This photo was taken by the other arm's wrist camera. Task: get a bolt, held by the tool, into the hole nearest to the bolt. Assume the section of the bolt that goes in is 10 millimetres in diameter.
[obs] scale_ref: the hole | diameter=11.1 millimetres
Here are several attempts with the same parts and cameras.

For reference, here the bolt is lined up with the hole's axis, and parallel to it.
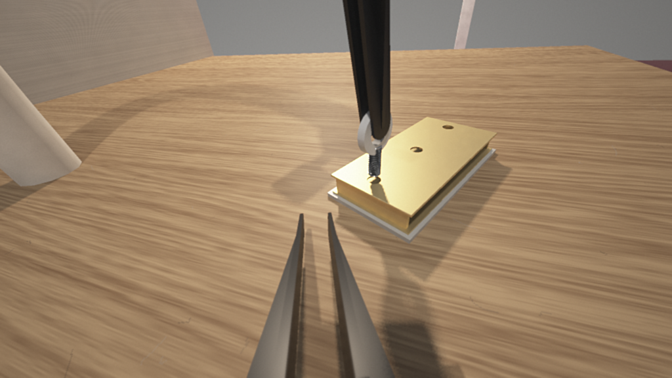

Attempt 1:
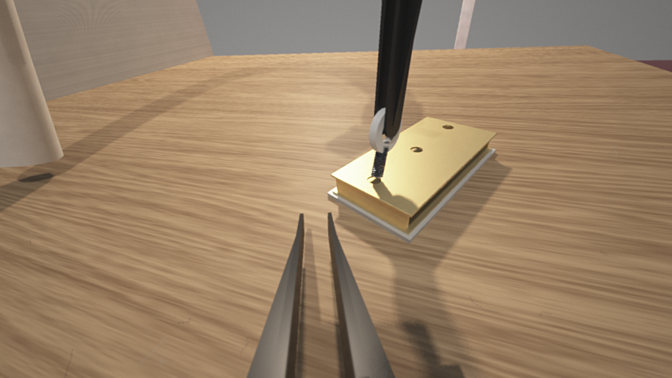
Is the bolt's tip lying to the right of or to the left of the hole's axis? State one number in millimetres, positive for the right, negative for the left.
1.9

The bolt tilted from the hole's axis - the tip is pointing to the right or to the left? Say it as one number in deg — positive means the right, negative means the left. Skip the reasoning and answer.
-9

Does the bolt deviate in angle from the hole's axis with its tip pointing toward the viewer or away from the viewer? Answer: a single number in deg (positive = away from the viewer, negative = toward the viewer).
-17
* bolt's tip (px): (376, 175)
